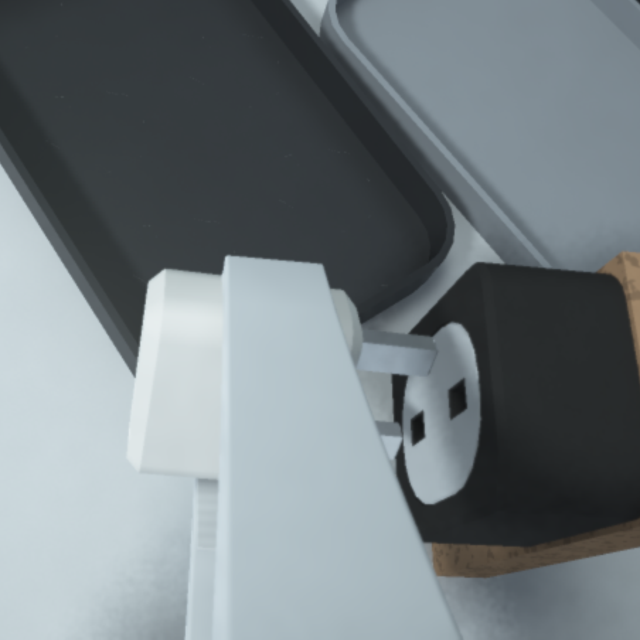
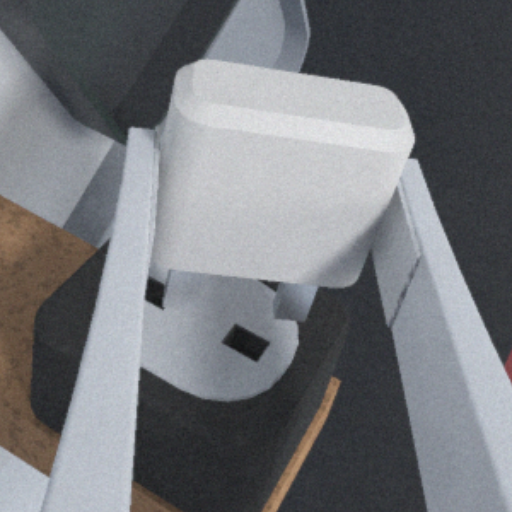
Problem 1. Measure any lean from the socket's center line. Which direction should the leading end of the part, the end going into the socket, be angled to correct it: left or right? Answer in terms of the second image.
right
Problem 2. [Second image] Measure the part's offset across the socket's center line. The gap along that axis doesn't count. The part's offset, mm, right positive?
6 mm
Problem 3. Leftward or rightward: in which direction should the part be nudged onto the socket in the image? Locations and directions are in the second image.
Leftward
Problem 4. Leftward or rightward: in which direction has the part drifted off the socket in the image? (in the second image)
Rightward
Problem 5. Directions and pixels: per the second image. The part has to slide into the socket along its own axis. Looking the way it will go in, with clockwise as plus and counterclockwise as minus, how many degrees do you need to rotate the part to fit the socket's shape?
+31°
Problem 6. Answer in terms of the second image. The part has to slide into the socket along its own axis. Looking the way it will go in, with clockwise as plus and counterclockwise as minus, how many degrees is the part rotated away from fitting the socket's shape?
-31°
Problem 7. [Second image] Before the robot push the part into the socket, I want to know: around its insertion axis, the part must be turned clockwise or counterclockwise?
Clockwise
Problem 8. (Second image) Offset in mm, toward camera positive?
2 mm
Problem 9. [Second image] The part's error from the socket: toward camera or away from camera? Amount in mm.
Toward camera, 2 mm.
